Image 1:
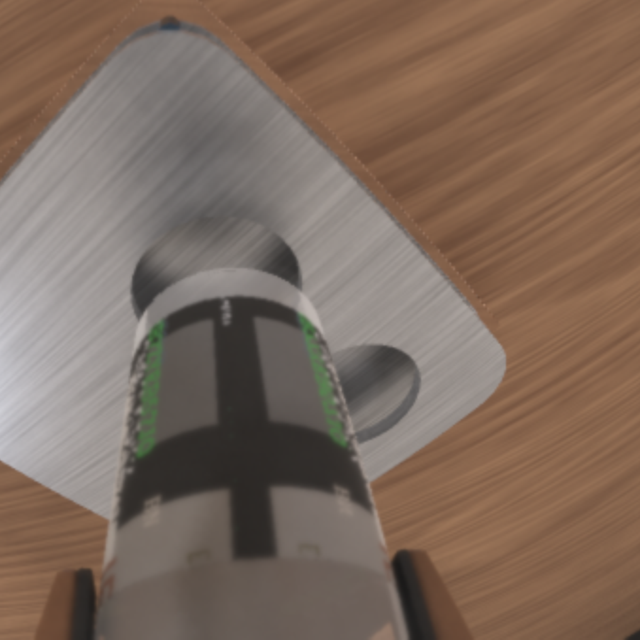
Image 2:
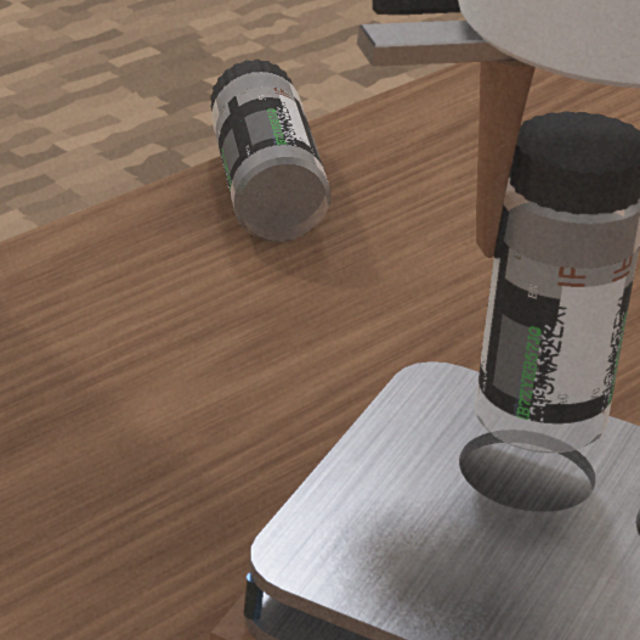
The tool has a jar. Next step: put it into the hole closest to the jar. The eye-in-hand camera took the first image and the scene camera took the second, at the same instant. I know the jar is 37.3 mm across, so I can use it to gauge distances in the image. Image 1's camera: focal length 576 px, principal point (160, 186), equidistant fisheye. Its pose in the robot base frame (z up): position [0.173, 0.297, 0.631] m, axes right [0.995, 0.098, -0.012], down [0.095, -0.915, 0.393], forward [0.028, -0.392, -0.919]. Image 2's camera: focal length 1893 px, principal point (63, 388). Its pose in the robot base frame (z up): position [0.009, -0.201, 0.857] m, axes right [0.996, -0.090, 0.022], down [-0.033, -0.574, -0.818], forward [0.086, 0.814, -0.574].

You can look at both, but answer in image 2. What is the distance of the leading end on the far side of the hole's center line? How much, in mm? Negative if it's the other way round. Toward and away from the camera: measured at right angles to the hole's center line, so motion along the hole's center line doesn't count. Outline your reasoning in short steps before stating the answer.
Image 2: leading end at (539, 418), hole at (527, 469)
Image 1: leading end at (228, 342), hole at (217, 293)
Let g be the gap along the axis, d the offset away from image 2's camera, and s the offset to the right in image 2
s ≈ 0.7 mm
In image 2 it looks 15.1 mm out along the axis: 0.81 g + 0.59 d = 15.1
In image 1 it looks 10.0 mm out along the axis: 0.56 g - 0.65 d + 0.51 s = 10.0
Solving: g = 18.1 mm, d = 0.8 mm
So: +0.8

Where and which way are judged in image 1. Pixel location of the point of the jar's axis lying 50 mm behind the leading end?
(244, 557)

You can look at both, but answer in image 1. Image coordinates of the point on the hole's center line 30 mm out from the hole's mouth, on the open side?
(228, 383)

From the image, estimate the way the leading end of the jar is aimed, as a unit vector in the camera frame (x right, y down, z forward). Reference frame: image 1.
[0.05, -0.38, 0.93]

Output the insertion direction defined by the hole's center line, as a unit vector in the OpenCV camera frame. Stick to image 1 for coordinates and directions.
[0.01, -0.39, 0.92]

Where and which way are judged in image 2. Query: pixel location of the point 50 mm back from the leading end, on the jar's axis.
(563, 269)

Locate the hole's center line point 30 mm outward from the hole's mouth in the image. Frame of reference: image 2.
(544, 385)

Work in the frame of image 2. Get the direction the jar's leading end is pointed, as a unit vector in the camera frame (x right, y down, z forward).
[0.02, 0.82, 0.57]

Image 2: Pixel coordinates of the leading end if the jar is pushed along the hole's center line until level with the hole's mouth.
(529, 468)

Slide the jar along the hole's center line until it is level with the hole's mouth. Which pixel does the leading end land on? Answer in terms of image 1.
(221, 292)

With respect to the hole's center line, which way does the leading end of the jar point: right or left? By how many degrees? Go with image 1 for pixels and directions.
right, 2°

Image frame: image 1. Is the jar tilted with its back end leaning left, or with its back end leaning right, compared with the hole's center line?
left
